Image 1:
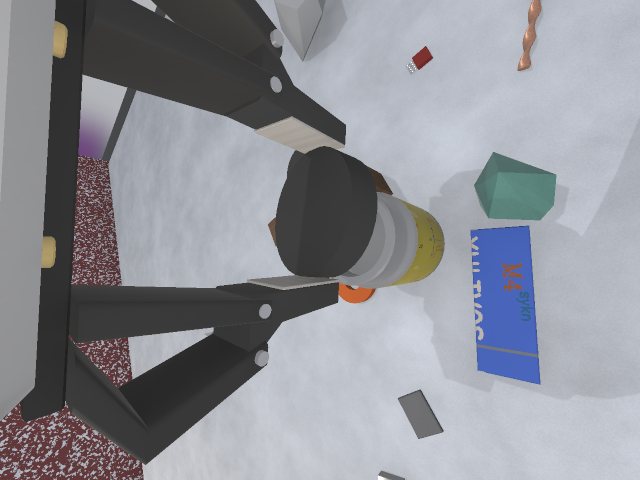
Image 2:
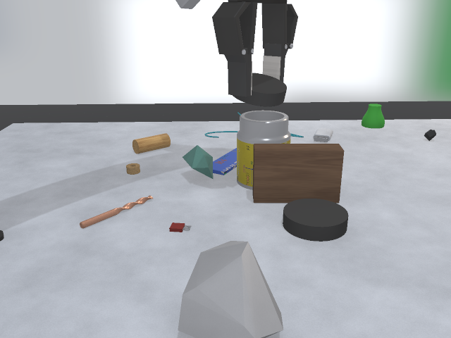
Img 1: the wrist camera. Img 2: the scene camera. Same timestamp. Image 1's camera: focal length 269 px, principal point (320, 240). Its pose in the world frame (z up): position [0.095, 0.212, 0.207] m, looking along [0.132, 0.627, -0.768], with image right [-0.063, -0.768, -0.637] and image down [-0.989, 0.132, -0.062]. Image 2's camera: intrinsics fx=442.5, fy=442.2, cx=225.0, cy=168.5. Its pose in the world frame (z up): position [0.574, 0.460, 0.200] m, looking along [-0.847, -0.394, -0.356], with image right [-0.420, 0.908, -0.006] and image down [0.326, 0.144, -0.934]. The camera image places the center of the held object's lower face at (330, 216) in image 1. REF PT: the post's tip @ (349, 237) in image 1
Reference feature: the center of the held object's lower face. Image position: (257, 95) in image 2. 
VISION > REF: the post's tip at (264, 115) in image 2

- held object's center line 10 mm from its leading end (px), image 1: (314, 213)
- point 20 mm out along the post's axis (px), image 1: (327, 234)
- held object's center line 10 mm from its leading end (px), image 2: (258, 86)
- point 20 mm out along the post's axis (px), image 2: (264, 98)
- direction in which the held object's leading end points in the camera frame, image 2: [-0.15, 0.84, 0.51]
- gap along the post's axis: 24 mm
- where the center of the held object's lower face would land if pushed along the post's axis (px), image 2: (256, 116)
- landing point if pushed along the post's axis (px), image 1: (356, 222)
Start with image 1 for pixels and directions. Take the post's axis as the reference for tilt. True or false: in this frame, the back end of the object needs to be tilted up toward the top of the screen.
False
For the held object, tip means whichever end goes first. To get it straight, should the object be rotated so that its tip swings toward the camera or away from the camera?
Away from the camera
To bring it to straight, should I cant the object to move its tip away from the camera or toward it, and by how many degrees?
Tip away from the camera, 14°
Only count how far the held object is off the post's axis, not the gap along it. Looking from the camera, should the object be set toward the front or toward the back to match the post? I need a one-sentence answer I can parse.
It should be set toward the back.
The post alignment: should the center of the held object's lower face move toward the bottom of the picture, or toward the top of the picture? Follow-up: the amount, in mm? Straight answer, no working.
down, 9 mm
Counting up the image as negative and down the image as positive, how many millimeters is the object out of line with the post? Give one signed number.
-9 mm
